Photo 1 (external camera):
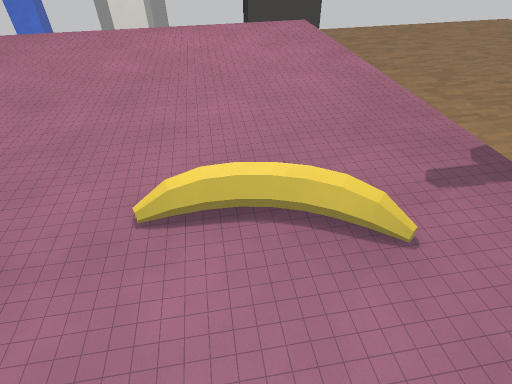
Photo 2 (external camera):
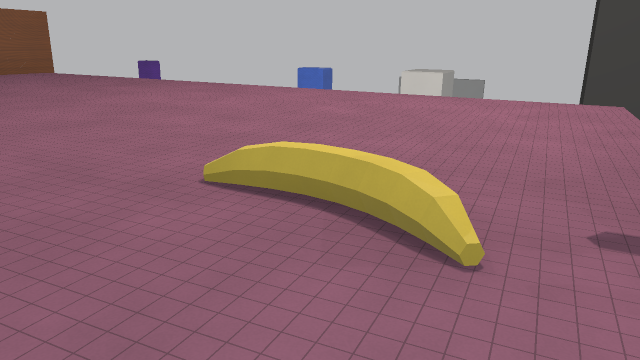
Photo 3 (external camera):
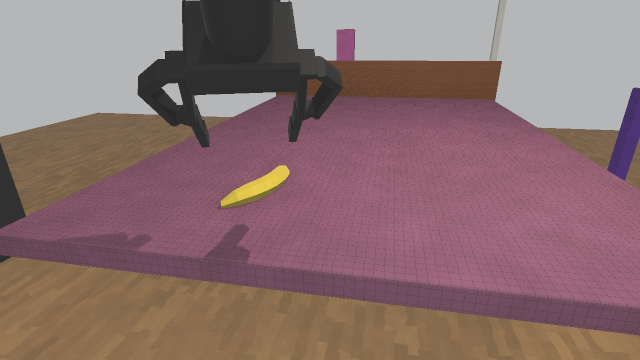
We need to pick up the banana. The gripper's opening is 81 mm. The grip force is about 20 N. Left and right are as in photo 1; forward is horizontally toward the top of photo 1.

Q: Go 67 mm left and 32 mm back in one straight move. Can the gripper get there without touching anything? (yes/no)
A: yes
